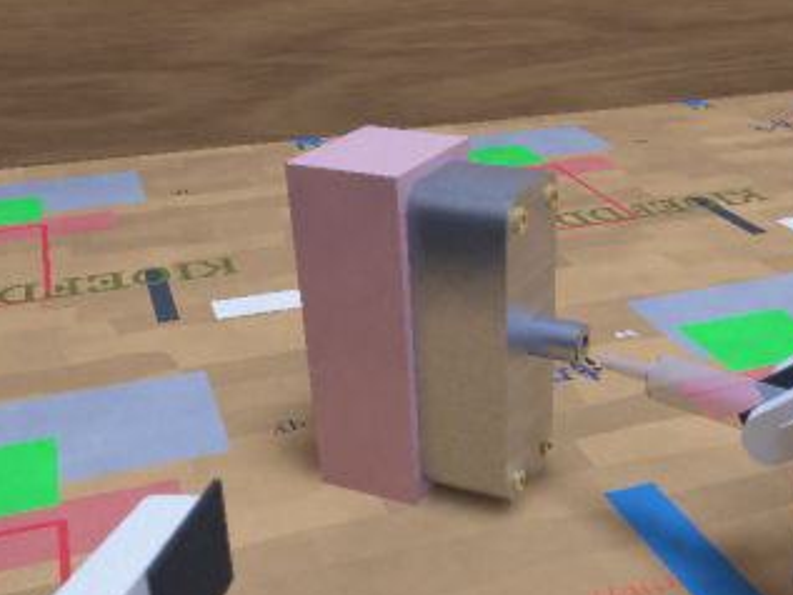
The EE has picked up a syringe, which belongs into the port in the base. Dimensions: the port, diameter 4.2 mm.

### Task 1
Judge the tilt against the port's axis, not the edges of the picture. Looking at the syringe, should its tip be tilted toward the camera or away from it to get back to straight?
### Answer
toward
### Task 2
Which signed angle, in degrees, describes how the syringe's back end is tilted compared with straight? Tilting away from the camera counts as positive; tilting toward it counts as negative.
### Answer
-20°
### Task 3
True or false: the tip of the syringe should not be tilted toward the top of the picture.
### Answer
True
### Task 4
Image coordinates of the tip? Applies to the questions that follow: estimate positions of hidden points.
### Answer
x=604, y=361
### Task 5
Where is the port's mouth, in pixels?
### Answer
x=584, y=344
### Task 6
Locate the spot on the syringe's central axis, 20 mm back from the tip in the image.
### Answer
x=679, y=384
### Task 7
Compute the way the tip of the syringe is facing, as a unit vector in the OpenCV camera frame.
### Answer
[-0.72, -0.31, 0.62]
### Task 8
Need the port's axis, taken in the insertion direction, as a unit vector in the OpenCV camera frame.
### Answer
[-0.92, -0.21, 0.34]
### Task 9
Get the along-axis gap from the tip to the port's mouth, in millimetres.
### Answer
5.7
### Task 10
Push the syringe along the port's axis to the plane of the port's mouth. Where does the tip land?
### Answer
x=580, y=356
